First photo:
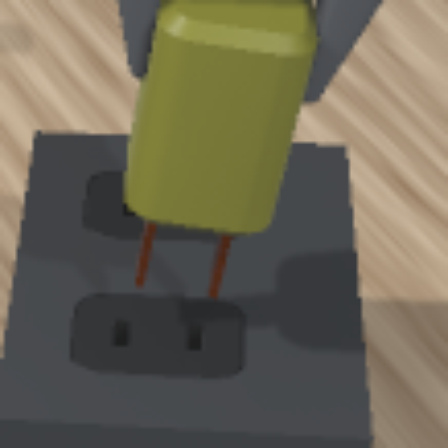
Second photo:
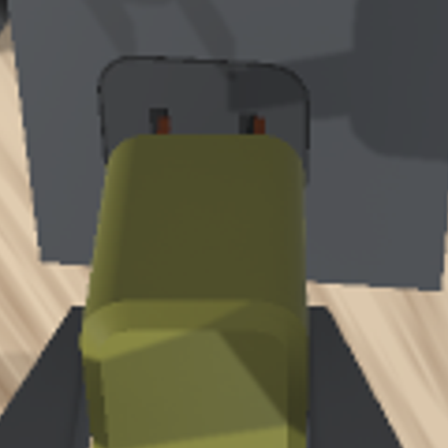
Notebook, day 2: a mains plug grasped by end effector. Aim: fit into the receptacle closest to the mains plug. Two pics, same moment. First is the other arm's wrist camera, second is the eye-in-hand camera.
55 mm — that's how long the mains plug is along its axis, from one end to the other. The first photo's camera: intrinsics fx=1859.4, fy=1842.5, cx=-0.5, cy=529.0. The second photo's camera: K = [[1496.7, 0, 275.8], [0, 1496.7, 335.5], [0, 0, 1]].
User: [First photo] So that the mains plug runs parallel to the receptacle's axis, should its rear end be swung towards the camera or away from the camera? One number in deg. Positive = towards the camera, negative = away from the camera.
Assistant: 0

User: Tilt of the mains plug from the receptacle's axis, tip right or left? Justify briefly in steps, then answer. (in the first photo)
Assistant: Tip at [175, 283]
50 mm back along its center line: [234, 21]
If it were straight, that would be at [196, 16]
The difference has a component of 38.5 px right
At about 6.56 px/mm, that's 38.5 / 6.56 = 5.9 mm
Its rear end leans asin(5.9 / 50) = 7° that way, so its tip points left
Answer: Left

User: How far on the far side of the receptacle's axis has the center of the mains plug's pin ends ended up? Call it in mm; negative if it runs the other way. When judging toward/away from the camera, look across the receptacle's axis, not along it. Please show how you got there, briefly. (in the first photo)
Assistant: The first photo: tip at [175, 283], receptacle at [157, 335]
The second photo: tip at [212, 136], receptacle at [204, 134]
Let g be the gap along the axis, d the offset away from the first photo's camera, and s the offset to the right in the first photo
s ≈ 2.4 mm
In the first photo it looks 9.1 mm out along the axis: 0.8 g + 0.6 d = 9.1
In the second photo it looks -0.1 mm out along the axis: 0.55 g - 0.81 d - 0.21 s = -0.1
Solving: g = 7.8 mm, d = 4.8 mm
Answer: 4.8

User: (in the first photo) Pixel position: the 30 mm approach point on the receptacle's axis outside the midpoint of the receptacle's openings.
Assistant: [168, 187]

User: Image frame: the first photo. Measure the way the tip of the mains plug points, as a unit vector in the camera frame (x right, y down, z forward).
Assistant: [-0.11, 0.72, 0.69]

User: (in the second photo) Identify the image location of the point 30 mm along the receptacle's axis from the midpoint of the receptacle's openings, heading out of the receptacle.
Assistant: [167, 260]

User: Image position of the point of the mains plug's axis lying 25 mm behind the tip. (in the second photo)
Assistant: [206, 246]

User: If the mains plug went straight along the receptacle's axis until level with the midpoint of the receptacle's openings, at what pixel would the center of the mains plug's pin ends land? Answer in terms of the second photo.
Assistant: [221, 106]

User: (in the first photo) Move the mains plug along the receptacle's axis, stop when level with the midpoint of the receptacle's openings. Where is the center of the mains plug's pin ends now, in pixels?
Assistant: [173, 319]

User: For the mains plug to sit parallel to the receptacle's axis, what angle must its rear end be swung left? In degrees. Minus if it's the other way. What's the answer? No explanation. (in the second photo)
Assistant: 7

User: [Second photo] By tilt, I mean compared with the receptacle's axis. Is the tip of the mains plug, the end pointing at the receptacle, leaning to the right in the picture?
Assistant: No
